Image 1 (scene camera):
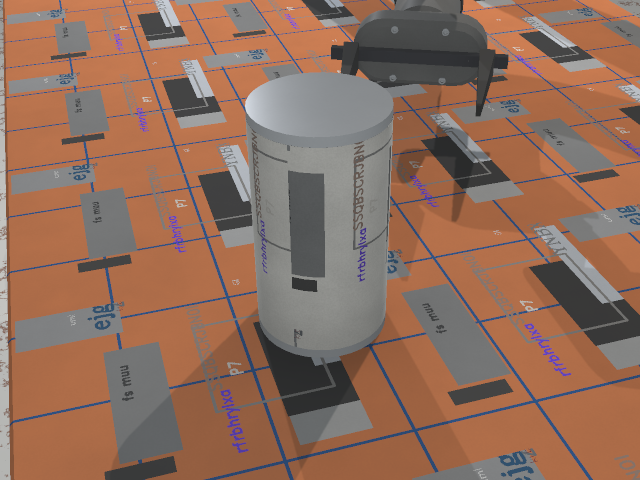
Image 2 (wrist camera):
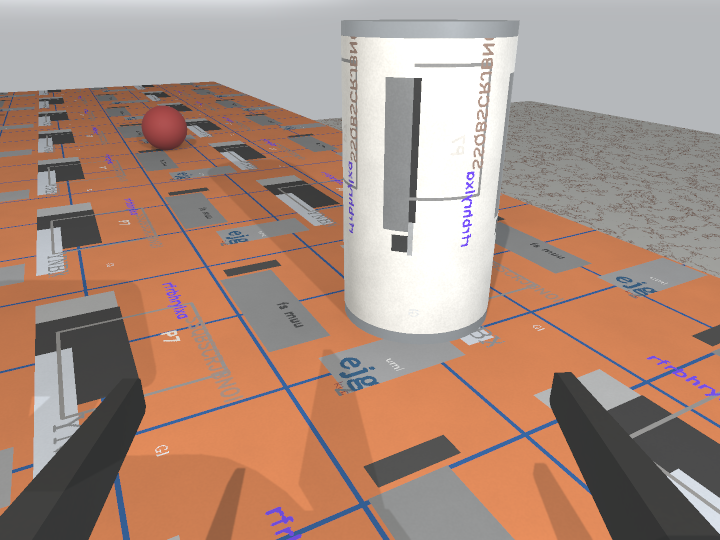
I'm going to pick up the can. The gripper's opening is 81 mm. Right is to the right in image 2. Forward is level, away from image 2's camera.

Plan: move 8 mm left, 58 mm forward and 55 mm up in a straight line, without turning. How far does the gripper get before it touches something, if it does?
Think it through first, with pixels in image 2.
Path of the gripper's tip: (349, 389) to (318, 66)
Height above the table: 57 mm to 112 mm
Nothing is in the way.
Answer: All the way
